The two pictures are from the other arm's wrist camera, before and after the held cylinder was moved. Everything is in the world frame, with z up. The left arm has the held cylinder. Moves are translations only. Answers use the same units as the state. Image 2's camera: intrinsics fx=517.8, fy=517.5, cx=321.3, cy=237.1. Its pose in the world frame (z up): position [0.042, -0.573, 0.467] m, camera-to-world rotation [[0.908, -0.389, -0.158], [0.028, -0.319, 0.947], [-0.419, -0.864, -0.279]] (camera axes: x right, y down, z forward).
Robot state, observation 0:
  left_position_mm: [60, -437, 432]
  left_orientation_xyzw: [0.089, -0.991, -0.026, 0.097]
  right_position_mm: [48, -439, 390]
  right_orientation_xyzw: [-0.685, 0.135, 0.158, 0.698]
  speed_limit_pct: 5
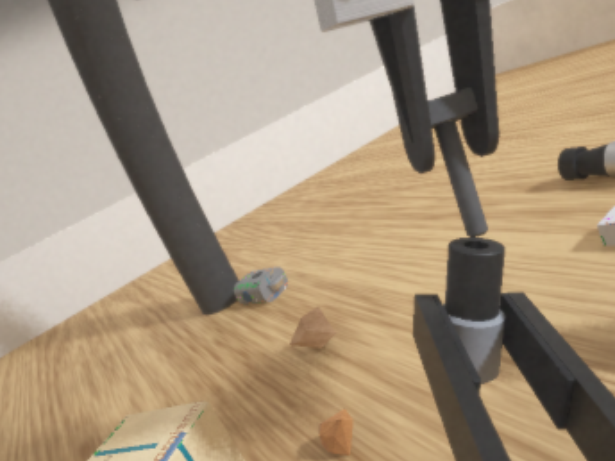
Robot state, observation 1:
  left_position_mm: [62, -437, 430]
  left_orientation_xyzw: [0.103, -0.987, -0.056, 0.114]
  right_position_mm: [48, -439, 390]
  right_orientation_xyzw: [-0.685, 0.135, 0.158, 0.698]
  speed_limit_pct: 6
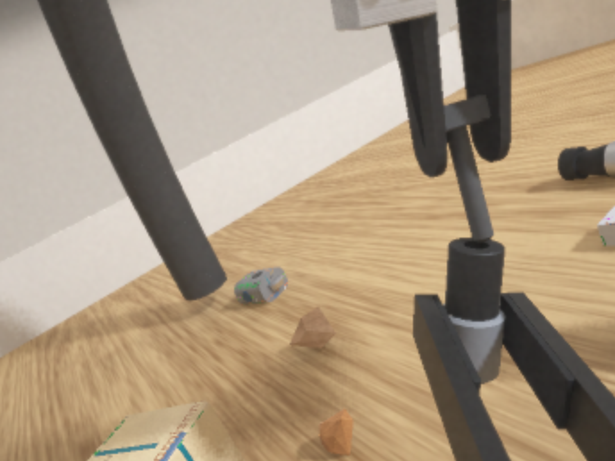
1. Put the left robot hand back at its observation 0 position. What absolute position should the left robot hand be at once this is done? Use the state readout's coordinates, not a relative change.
[60, -437, 432]

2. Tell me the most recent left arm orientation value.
[0.103, -0.987, -0.056, 0.114]
